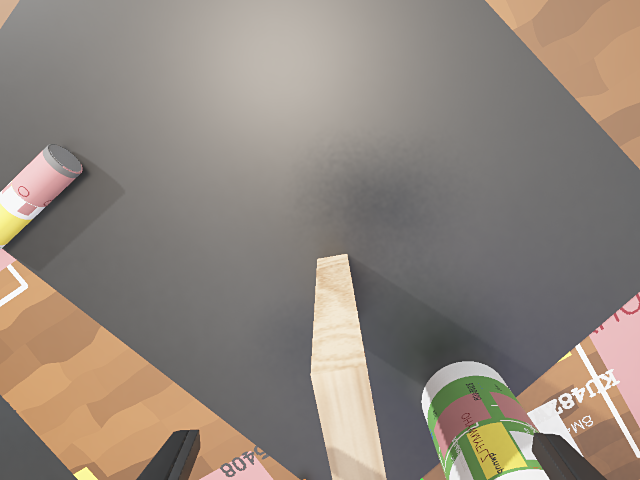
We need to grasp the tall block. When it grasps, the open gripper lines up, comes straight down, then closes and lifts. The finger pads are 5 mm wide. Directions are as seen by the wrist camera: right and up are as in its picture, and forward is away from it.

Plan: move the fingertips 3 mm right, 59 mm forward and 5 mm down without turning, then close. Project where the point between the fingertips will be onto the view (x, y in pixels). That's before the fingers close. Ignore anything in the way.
(356, 383)

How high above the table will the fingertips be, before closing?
80 mm

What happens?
It's held firmly, and lifts cleanly.

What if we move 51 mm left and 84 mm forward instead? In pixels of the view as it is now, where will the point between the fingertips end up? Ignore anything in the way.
(223, 351)

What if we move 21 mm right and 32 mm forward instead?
(424, 394)

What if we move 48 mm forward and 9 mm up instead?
(351, 351)
